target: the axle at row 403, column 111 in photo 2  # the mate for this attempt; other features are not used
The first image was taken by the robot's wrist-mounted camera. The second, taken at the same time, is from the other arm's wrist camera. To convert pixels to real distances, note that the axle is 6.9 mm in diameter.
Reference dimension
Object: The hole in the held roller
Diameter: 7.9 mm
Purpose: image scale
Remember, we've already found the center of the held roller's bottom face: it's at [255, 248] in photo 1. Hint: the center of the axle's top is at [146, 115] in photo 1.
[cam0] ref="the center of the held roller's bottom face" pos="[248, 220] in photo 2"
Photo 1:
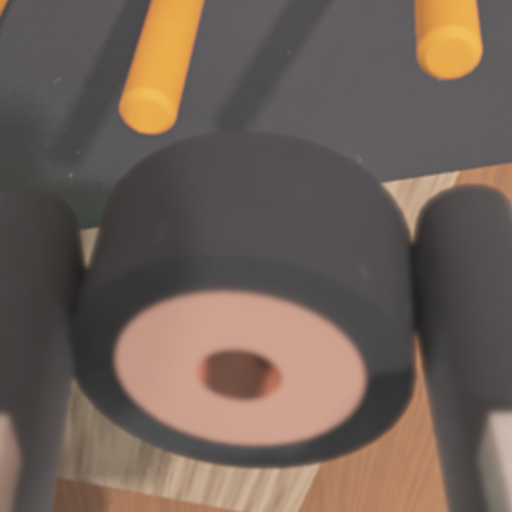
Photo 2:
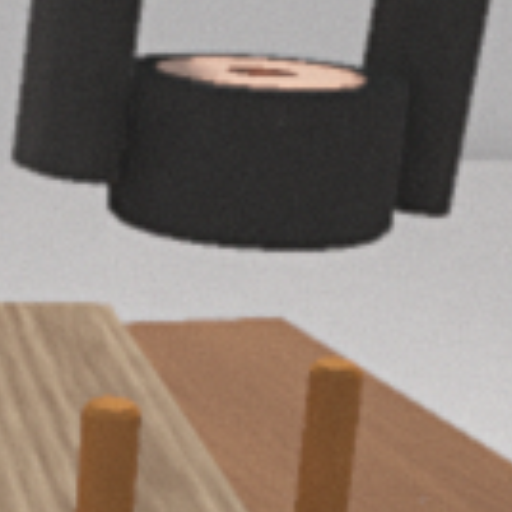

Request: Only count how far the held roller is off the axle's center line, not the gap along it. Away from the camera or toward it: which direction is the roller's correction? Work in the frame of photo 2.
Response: Toward the camera.
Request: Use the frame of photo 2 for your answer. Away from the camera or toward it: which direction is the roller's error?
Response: Away from the camera.
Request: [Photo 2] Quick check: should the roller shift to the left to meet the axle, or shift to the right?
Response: It should shift to the left.
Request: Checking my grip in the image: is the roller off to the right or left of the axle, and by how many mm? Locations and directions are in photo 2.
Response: Right, 13.7 mm
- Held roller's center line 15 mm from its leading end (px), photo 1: [240, 363]
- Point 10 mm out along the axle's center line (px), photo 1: [131, 170]
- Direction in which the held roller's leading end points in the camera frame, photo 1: [0.11, -0.73, 0.67]
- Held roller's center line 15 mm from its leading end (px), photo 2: [260, 85]
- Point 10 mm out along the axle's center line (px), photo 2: [117, 318]
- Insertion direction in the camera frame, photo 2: [-0.06, 0.93, 0.35]
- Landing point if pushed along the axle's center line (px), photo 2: [232, 396]
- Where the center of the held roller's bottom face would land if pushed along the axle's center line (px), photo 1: [271, 123]
